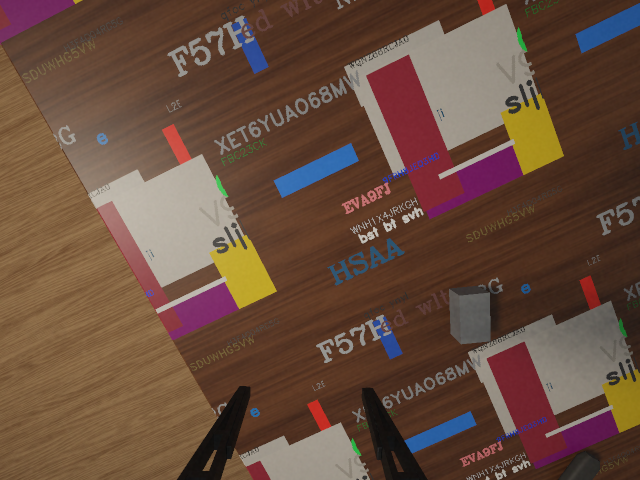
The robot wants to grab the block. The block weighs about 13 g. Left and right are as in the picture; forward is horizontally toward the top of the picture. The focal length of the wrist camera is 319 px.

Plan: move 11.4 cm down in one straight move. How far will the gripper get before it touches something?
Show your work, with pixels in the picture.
Path of the gripper's tip: [306, 392] to [308, 304]
Height above the table: 10.8 cm to -0.5 cm
After 10.9 cm, a finger hits the table at [340, 310].
Answer: About 10.9 cm
